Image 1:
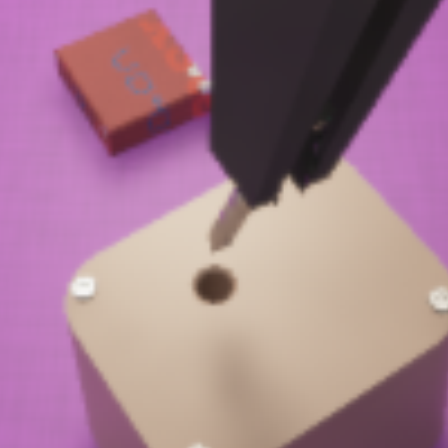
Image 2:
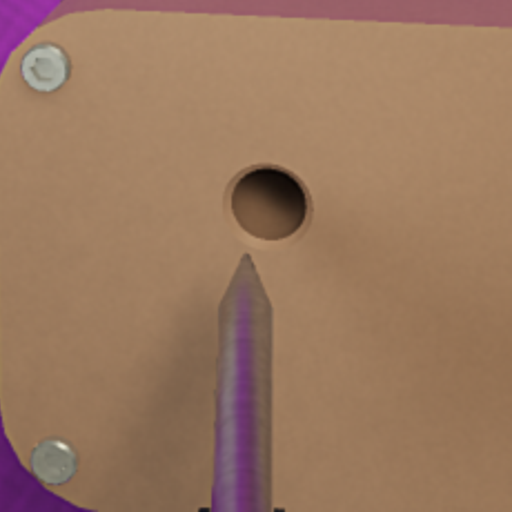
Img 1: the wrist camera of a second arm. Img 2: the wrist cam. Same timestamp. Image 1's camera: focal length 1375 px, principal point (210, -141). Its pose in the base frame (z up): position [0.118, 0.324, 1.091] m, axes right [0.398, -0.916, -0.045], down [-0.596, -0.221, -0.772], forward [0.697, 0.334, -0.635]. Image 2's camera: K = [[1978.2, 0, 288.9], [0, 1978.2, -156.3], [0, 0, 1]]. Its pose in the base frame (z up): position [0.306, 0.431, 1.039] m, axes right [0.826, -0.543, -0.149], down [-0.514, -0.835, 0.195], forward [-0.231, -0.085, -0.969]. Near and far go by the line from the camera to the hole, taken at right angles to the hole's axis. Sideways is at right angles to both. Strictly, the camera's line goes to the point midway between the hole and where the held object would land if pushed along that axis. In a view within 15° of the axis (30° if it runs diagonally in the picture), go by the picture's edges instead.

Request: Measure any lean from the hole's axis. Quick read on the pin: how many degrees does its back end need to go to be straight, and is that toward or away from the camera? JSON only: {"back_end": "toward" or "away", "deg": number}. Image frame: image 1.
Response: {"back_end": "away", "deg": 11}
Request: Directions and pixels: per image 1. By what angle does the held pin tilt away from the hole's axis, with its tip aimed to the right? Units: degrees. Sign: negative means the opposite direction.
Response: -16
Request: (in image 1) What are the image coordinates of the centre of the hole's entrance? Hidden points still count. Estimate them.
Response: (214, 284)
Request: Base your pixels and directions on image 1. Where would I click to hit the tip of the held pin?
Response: (211, 251)
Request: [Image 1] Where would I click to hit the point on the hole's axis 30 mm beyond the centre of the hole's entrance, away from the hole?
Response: (206, 181)
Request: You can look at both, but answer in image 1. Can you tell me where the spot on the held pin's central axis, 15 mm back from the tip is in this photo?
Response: (234, 214)
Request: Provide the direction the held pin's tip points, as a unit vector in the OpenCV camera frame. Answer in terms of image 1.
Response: [-0.25, 0.63, 0.74]
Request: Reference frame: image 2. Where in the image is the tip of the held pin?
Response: (246, 256)
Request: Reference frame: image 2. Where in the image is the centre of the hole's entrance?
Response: (267, 207)
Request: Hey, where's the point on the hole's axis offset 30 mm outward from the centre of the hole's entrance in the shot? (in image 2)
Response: (203, 356)
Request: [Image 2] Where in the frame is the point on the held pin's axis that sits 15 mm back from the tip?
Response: (244, 383)
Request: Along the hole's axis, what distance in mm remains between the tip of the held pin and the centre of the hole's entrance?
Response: 10.6 mm
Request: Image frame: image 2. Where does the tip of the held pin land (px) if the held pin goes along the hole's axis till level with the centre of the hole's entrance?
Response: (266, 209)
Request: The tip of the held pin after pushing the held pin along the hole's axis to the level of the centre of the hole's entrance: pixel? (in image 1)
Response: (214, 286)
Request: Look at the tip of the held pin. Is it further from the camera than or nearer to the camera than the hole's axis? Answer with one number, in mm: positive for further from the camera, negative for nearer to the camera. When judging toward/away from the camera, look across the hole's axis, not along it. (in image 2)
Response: +0.2
